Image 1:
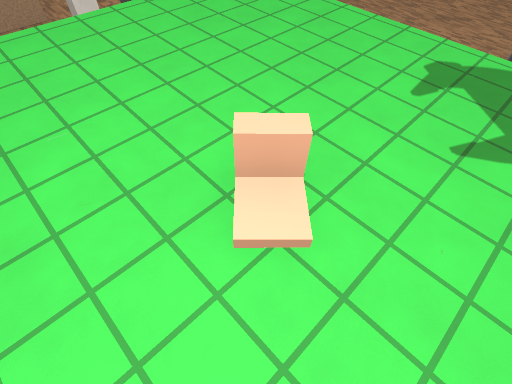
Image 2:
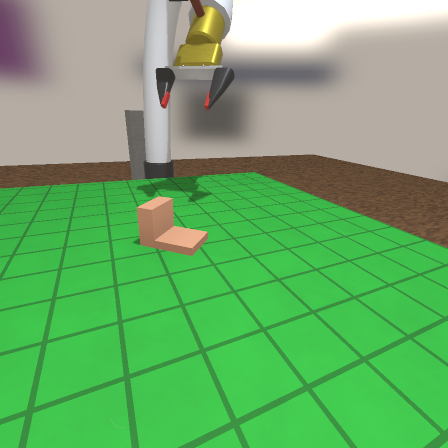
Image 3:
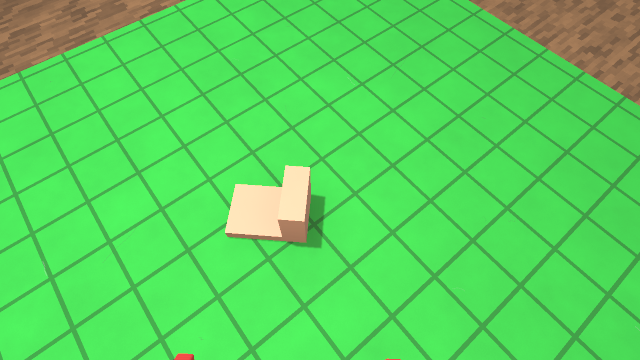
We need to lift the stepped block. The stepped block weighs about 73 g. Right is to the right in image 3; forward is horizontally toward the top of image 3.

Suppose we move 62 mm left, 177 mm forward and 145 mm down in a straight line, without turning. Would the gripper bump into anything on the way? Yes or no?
Yes
